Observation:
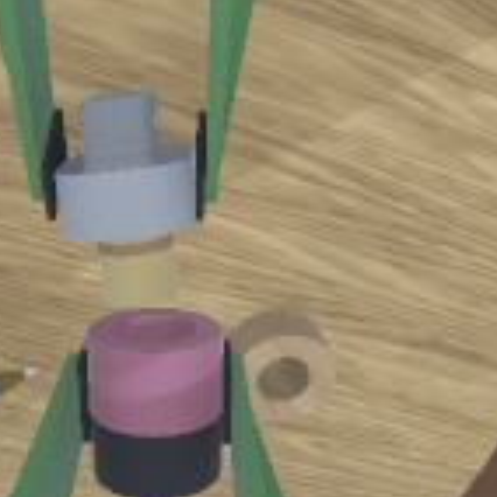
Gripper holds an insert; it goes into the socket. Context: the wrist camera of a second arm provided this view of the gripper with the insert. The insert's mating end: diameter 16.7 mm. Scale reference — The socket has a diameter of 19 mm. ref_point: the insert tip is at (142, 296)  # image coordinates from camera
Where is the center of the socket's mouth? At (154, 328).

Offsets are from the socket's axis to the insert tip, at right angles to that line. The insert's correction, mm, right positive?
2.6 mm
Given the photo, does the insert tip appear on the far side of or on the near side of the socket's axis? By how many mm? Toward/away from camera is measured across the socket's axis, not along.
Unclear from this view: somewhere between 0.0 mm and 10.0 mm to the far side. I'd look again from closer, or from another side.
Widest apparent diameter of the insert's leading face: 70 px
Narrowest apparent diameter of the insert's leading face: 20 px
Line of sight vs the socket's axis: 70°
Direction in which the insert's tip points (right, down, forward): [0.10, 0.93, 0.36]
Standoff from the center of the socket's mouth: 6.0 mm
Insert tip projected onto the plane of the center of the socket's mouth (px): (142, 322)
